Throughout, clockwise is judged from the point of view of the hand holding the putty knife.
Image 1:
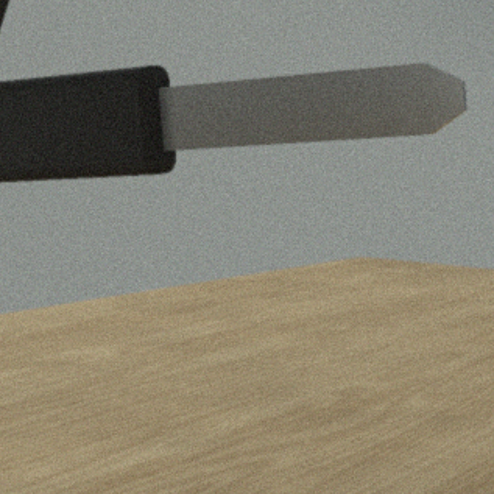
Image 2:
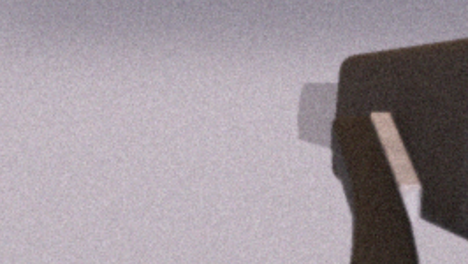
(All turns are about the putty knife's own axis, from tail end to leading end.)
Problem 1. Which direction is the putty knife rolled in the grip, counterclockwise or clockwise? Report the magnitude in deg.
clockwise, 6 degrees
